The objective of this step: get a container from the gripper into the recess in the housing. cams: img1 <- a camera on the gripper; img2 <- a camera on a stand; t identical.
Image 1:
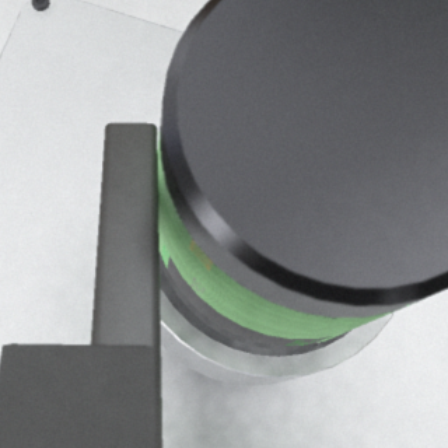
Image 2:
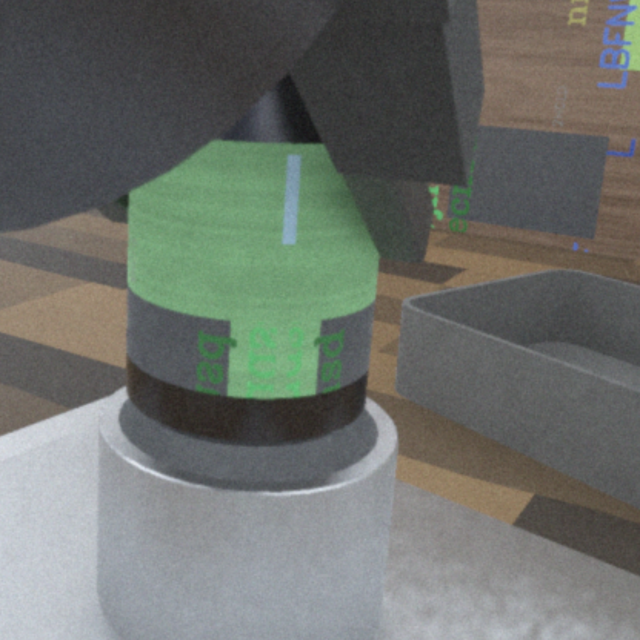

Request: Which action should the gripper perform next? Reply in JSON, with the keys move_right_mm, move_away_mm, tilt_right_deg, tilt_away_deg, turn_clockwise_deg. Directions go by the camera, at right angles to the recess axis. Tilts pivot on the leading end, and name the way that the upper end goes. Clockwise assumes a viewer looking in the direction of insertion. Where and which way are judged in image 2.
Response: {"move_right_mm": 0.8, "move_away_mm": 1.6, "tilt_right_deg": 0, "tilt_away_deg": 0, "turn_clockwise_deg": 0}

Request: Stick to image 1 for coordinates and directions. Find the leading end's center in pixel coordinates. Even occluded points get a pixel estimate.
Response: (270, 224)

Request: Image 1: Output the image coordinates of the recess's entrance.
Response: (267, 222)

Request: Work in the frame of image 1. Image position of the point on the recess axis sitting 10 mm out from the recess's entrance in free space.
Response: (274, 212)

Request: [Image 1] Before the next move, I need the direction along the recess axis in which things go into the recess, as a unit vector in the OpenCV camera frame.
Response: [0.01, 0.42, 0.91]

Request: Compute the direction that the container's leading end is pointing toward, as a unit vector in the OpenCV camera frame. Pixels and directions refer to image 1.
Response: [0.01, 0.42, 0.91]

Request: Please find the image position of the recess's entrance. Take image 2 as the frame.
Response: (247, 418)

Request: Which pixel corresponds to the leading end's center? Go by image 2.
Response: (244, 396)

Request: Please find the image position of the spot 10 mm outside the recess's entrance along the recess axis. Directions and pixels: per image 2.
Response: (249, 376)

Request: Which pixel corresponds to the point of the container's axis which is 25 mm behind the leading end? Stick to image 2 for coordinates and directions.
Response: (250, 287)

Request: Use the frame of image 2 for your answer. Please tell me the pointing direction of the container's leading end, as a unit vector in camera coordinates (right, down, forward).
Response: [-0.03, 0.97, 0.24]

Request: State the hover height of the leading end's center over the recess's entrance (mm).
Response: 5.8

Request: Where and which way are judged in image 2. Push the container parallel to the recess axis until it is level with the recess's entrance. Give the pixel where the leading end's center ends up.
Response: (243, 420)

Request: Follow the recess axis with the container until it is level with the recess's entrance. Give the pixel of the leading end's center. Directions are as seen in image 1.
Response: (266, 230)

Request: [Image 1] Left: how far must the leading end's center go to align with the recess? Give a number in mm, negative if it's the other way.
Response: -0.3
